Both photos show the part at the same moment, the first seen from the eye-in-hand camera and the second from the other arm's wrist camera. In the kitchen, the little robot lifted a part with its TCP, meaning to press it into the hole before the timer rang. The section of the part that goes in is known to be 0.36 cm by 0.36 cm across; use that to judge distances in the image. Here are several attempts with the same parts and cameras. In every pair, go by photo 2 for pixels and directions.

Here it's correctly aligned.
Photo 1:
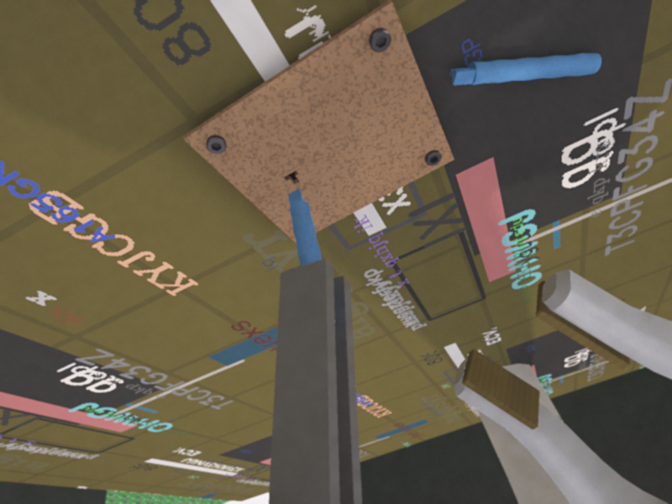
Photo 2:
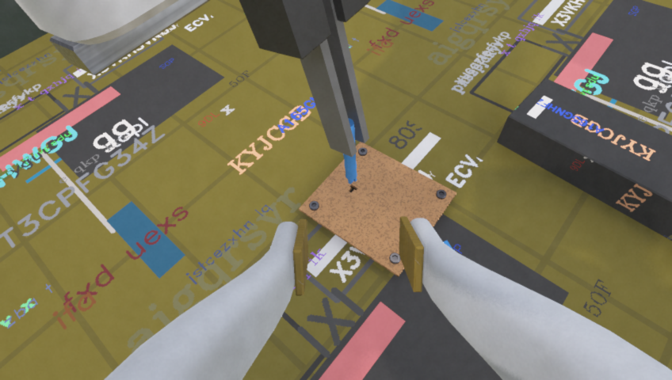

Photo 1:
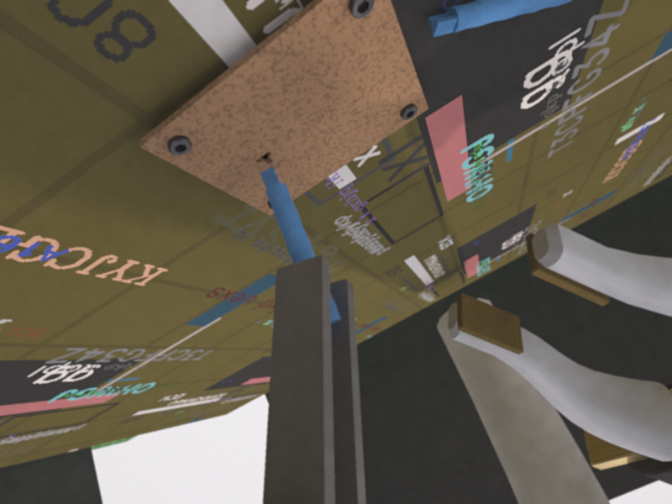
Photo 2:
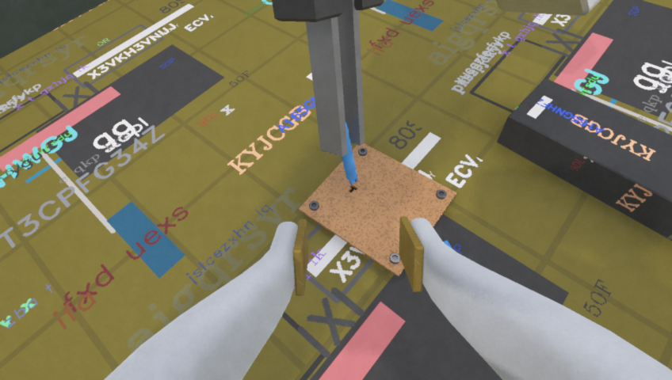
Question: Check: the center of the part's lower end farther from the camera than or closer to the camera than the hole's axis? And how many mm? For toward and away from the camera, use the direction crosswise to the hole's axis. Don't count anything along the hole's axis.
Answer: farther, 1 mm

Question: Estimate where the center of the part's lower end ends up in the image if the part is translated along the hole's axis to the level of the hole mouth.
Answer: (353, 187)
